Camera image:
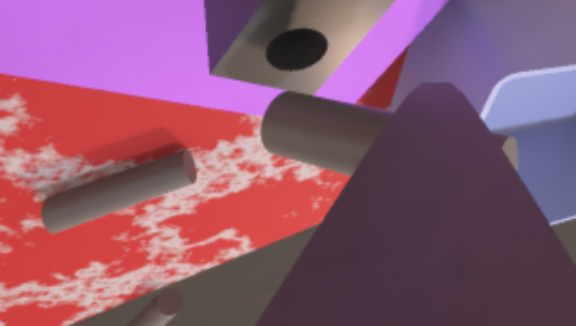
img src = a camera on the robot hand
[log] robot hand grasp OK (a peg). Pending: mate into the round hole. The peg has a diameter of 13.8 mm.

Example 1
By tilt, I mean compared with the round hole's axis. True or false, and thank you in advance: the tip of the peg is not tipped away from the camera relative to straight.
False

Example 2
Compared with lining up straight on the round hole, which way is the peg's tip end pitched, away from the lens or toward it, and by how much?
Away from the lens, 24°

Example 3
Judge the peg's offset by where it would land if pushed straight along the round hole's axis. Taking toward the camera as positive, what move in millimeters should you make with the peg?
8.6 mm

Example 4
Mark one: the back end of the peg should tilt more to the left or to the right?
left

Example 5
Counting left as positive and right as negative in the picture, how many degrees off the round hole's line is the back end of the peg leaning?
-44°

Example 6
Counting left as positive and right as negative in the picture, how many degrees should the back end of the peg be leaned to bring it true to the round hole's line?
44°

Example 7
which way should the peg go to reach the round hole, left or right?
right

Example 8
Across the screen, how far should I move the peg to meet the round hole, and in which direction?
6.1 mm to the right

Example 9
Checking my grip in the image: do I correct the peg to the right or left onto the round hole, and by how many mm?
Right, 6.1 mm
